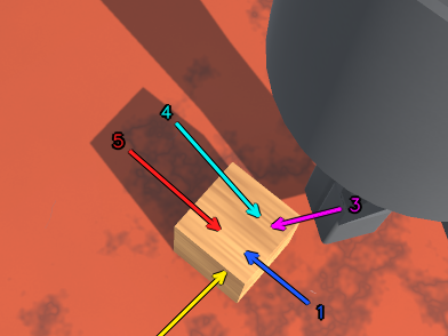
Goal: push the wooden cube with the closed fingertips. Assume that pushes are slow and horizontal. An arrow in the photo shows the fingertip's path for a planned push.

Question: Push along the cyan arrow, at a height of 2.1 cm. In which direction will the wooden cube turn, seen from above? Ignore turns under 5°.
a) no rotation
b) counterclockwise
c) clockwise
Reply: c
